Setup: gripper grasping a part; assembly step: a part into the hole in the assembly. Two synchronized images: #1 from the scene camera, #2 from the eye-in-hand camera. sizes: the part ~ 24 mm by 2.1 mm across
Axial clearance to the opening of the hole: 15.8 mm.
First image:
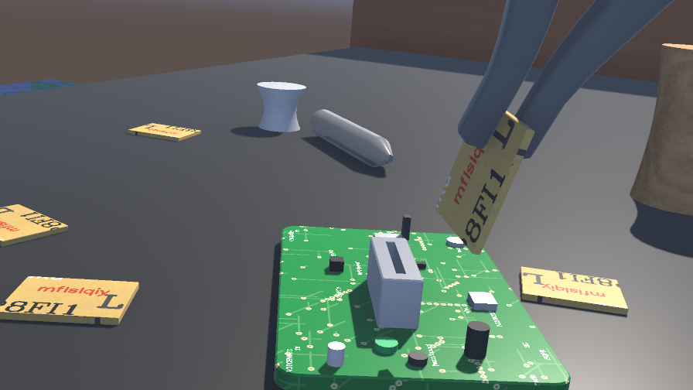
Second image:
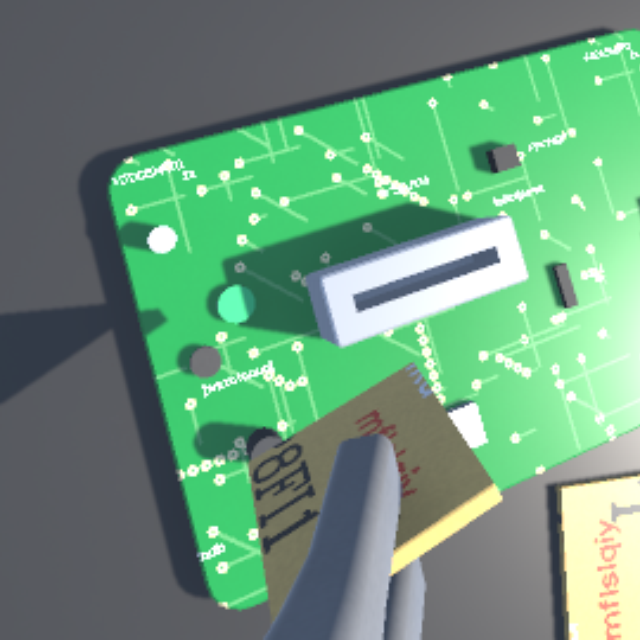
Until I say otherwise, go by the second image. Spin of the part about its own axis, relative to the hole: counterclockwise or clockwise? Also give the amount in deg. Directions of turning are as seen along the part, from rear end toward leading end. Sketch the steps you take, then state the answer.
Across its leading end, its midline runs from (251, 468) to (416, 367)
Matched to the hole, that would run from (243, 450) to (422, 385)
So it's rolled about 13° counterclockwise
Answer: Counterclockwise, 13 degrees
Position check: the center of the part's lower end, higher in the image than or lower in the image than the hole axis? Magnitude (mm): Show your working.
Leading end at (335, 416), hole at (429, 278)
Gap along the axis ≈ 15.8 mm
Pushed straight in, it lands at (315, 398)
Its miss has a component of 116.3 px down in the image
Scale that way ≈ 6.84 px/mm
Offset = 116.3 / 6.84 = 17.0 mm
Answer: Lower, 17.0 mm
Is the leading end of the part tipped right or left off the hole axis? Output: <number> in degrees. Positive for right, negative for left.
0
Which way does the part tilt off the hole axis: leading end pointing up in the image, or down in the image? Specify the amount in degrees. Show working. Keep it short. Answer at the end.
Leading end at (335, 416)
30 mm back along its center line: (388, 552)
If it were straight, that would be at (394, 468)
The difference has a component of 86.2 px down in the image
At about 10.99 px/mm, that's 86.2 / 10.99 = 7.8 mm
Its rear end leans asin(7.8 / 30) = 15° that way, so its leading end points up in the image
Answer: Up, 15 degrees
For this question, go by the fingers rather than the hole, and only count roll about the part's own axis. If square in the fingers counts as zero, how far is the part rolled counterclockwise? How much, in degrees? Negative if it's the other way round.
+13
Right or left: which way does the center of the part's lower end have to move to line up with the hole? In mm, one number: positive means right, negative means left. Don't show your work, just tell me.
+17.3
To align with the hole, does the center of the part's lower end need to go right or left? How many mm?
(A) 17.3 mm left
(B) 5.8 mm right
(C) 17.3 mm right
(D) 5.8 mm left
C
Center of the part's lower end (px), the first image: (456, 231)
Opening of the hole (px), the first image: (395, 256)
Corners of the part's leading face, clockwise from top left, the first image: (434, 209), (441, 210), (479, 255), (472, 253)
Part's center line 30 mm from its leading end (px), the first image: (503, 120)
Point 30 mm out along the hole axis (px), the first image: (405, 152)
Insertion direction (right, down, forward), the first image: [-0.08, 0.96, 0.28]
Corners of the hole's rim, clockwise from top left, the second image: (352, 295), (495, 246), (500, 262), (357, 312)
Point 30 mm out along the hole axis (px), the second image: (498, 284)
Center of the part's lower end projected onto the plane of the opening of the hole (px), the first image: (448, 289)
